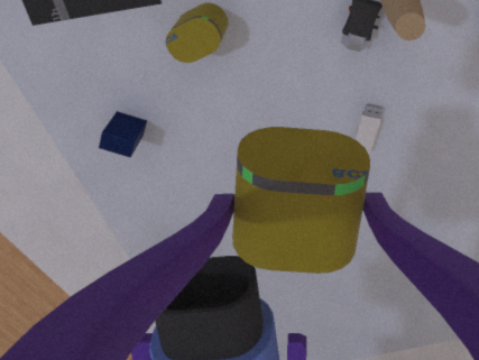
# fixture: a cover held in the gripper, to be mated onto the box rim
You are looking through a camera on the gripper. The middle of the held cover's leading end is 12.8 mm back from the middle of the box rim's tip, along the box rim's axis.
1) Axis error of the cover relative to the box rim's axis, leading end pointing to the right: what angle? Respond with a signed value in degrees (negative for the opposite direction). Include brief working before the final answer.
Leading end at (294, 238)
30 mm back along its center line: (303, 162)
If it were straight, that would be at (286, 161)
The difference has a component of 16.1 px to the right
At about 3.19 px/mm, that's 16.1 / 3.19 = 5.0 mm
Its back end leans asin(5.0 / 30) = 10° that way, so its leading end points to the left
Answer: -10
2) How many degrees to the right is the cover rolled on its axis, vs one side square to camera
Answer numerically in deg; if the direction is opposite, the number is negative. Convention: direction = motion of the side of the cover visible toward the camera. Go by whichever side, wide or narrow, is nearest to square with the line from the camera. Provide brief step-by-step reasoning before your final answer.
Across its leading end, its midline runs from (232, 234) to (355, 242)
Square to the camera, that would run from (233, 231) to (355, 246)
So it's rolled about 5° to the right
Answer: 5
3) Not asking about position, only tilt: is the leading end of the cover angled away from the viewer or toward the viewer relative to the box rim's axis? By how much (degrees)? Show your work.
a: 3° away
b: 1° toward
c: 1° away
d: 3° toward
Leading end at (294, 238)
30 mm back along its center line: (303, 162)
If it were straight, that would be at (286, 161)
The difference has a component of 3.3 px toward the viewer
At about 1.81 px/mm, that's 3.3 / 1.81 = 1.8 mm
Its back end leans asin(1.8 / 30) = 3° that way, so its leading end points away from the viewer
Answer: a
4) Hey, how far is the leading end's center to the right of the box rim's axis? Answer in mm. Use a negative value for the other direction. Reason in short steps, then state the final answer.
Leading end at (294, 238), box rim at (203, 283)
Gap along the axis ≈ 12.8 mm
Pushed straight on, it lands at (297, 268)
Its miss has a component of 95.1 px to the right
Scale that way ≈ 3.0 px/mm
Offset = 95.1 / 3.0 = 31.7 mm
Answer: 31.7
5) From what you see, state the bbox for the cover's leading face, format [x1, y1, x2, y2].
[232, 208, 355, 273]
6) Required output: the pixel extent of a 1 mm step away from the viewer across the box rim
2.2
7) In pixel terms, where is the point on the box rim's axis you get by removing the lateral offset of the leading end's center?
(198, 252)
